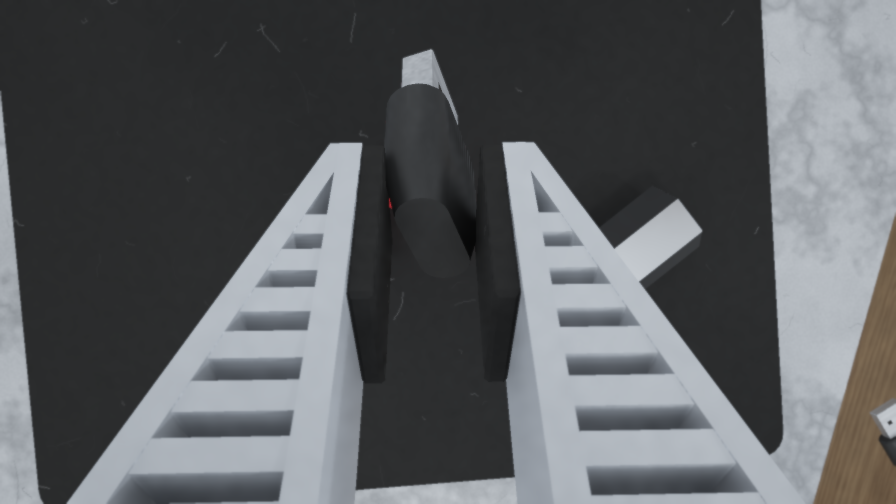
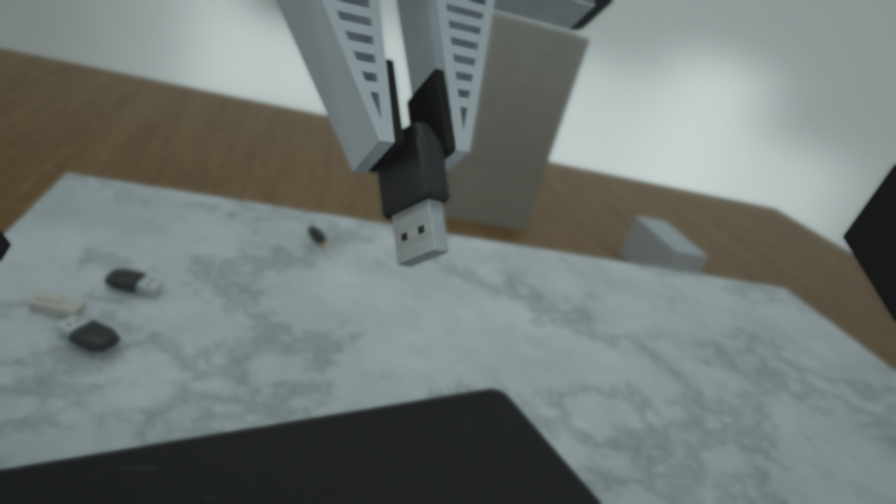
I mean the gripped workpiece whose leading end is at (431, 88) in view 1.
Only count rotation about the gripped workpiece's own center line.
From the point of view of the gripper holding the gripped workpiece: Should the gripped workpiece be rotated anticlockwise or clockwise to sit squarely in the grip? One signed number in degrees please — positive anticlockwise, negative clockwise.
-18

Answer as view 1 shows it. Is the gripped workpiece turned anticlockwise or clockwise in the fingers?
anticlockwise
